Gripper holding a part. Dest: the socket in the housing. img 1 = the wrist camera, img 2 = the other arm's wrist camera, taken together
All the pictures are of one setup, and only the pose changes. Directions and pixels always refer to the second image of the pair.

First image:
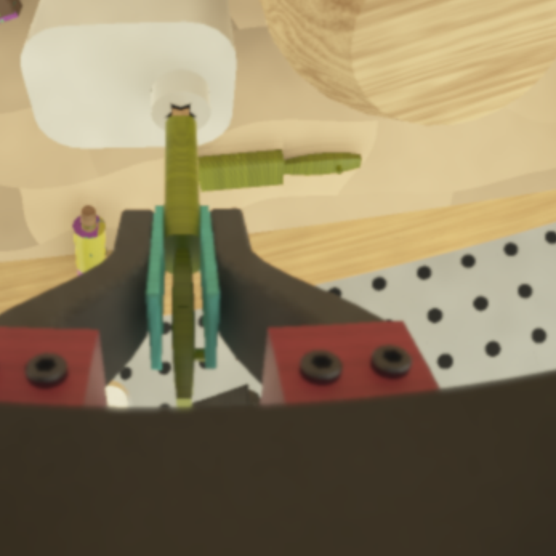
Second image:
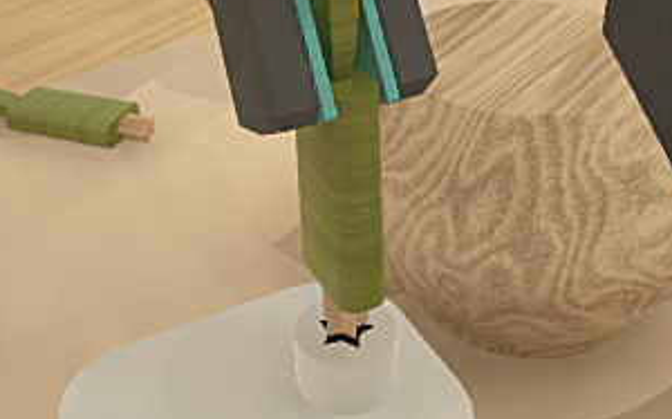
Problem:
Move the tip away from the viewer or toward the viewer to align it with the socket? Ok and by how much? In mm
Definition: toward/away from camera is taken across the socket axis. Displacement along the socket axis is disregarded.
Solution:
0 mm

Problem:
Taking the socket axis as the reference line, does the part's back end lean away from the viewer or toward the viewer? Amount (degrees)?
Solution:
0.0 degrees

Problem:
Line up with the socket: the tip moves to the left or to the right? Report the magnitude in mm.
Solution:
0 mm

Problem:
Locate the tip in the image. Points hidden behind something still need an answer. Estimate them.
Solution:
(344, 323)

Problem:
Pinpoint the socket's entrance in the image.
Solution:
(345, 329)

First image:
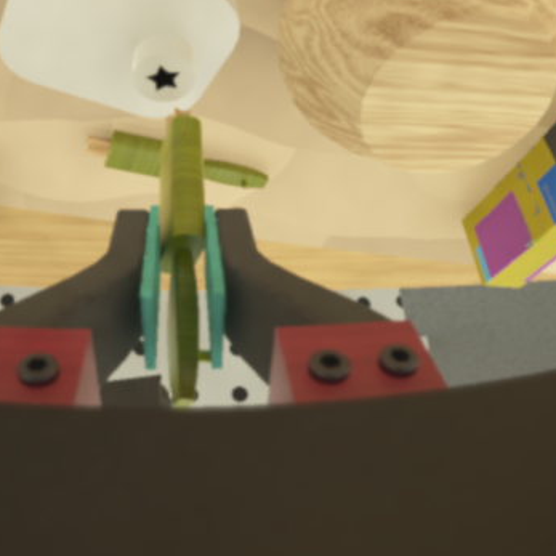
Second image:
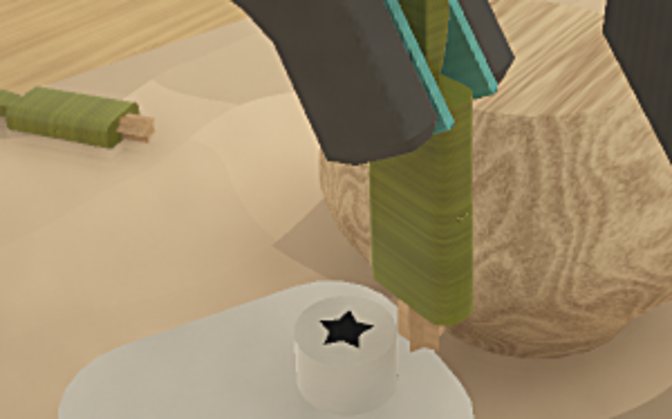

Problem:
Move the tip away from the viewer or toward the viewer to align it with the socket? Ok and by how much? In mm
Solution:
Away, 3 mm

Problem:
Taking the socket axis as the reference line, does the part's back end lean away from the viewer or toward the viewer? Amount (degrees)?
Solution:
0.0 degrees

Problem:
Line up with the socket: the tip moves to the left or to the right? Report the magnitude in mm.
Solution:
Left, 11 mm

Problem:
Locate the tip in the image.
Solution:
(422, 338)

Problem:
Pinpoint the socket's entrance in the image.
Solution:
(345, 329)

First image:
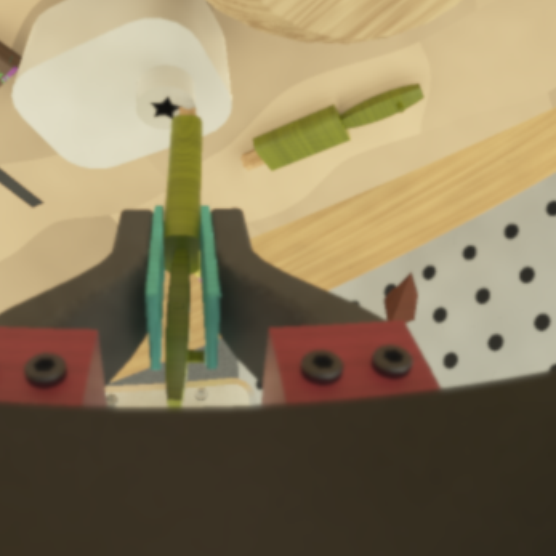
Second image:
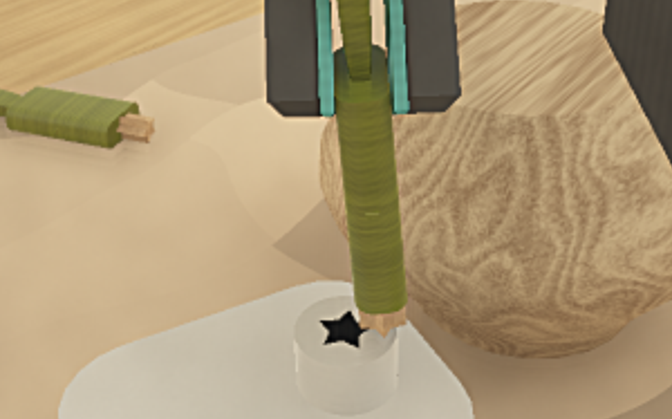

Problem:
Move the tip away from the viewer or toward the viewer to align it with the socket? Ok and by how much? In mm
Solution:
0 mm

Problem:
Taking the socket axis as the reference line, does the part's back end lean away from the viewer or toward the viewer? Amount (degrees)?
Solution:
Toward, 1.1 degrees

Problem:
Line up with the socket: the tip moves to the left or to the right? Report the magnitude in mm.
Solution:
Left, 5 mm

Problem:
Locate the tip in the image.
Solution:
(383, 321)

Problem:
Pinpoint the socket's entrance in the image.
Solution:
(345, 329)

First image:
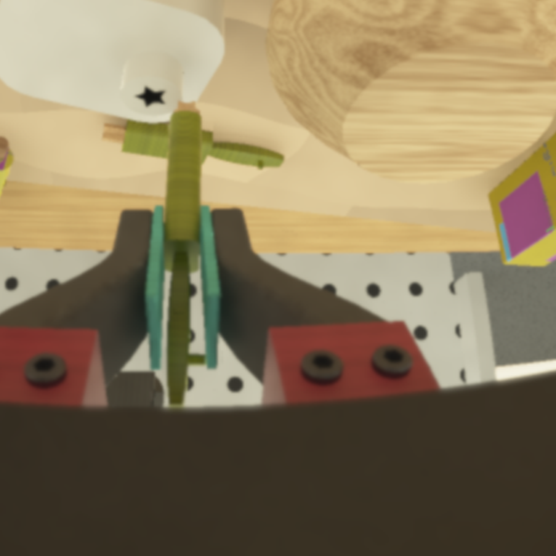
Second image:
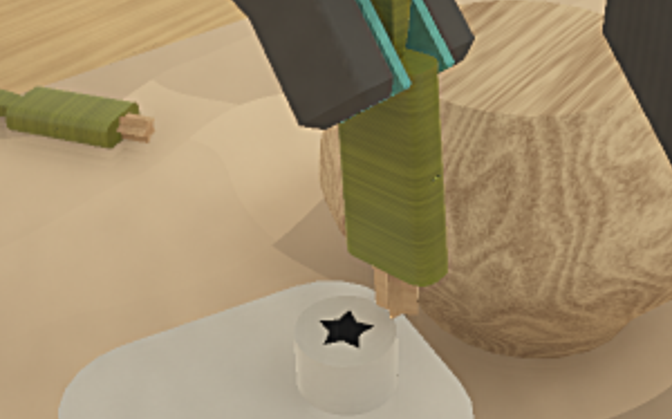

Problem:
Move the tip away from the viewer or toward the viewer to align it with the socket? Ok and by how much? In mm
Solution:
Toward, 4 mm

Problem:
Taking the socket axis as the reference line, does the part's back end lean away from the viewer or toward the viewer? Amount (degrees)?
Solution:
Away, 2.3 degrees

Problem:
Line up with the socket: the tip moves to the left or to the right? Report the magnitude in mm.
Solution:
Left, 8 mm

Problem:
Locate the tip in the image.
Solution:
(399, 306)

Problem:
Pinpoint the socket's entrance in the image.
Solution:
(345, 329)
